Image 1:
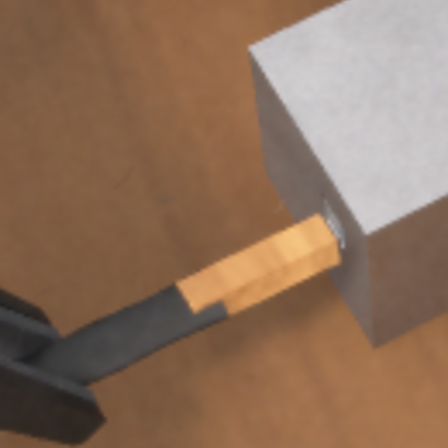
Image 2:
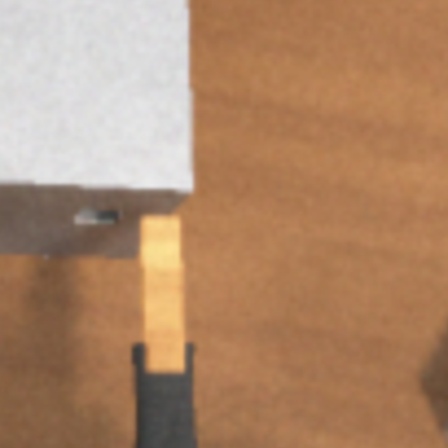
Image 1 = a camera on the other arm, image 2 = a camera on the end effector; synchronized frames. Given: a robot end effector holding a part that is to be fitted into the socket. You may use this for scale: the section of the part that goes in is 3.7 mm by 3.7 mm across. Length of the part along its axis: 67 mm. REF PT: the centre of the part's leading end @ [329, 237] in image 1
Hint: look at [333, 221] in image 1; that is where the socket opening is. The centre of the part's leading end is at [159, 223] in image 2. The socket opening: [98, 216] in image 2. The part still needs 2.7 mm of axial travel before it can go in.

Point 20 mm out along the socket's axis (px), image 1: [158, 308]
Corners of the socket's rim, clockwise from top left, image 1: [322, 195], [342, 227], [343, 247], [324, 215]
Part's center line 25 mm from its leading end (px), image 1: [101, 348]
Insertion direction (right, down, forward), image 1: [0.87, -0.45, 0.19]
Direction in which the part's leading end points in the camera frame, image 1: [0.87, -0.44, 0.22]
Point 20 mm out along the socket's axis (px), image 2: [101, 399]
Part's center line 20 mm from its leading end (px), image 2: [165, 417]
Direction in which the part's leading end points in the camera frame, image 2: [-0.01, -0.98, 0.18]
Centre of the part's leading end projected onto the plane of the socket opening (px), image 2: [158, 197]
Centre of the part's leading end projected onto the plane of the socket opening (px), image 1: [353, 226]
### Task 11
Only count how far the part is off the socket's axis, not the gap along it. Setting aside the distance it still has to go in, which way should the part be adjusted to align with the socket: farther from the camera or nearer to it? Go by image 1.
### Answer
Farther
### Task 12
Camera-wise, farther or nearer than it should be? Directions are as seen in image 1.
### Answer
Nearer
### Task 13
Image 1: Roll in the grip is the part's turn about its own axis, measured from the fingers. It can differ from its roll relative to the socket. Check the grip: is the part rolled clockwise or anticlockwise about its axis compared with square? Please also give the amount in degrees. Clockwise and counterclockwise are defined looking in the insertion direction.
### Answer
Hard to tell from this view: somewhere between 22.0° clockwise and 21.0° anticlockwise. A closer look or another angle would help.
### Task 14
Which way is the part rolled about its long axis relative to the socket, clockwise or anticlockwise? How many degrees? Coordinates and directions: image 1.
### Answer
Unclear from this view: probably between 13.0° clockwise and 30.0° anticlockwise. A closer look or another angle would help.
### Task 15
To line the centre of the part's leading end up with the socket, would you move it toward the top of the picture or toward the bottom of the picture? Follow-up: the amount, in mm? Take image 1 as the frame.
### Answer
Up, 1.3 mm
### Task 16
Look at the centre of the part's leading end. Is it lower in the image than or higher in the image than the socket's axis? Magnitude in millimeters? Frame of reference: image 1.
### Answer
Lower, 1.3 mm
